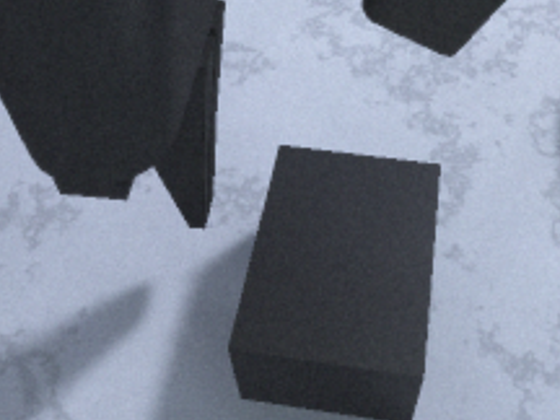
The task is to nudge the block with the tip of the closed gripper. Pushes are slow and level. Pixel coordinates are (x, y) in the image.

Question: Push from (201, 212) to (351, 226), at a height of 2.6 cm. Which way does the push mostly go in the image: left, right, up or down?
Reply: right

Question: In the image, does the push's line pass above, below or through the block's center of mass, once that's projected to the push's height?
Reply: Above it

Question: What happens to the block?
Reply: It slides, and turns clockwise by about 25° (seen from above).
